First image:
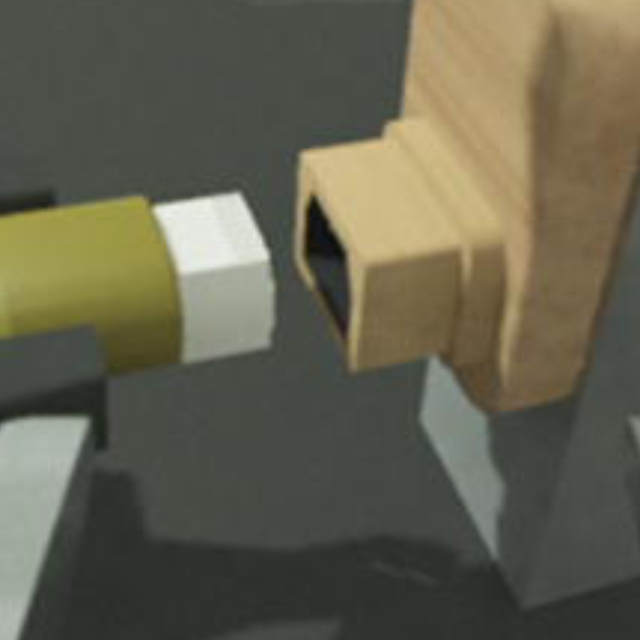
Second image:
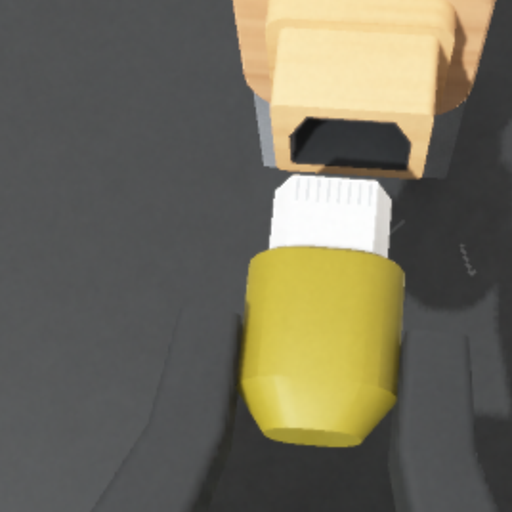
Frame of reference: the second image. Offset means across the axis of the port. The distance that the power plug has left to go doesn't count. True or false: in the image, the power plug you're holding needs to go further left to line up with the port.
False
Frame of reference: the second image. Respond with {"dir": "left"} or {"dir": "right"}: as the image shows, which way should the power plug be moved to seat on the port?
{"dir": "right"}
